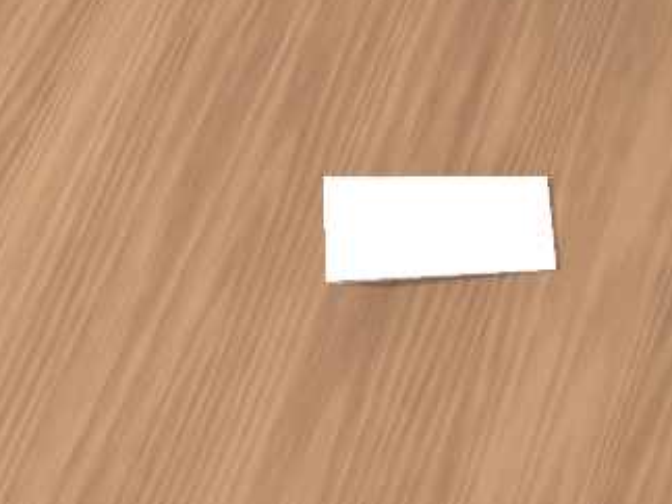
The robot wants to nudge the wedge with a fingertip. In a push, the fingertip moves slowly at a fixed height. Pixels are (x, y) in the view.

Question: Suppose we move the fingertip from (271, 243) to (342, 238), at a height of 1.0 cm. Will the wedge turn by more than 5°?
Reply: No.
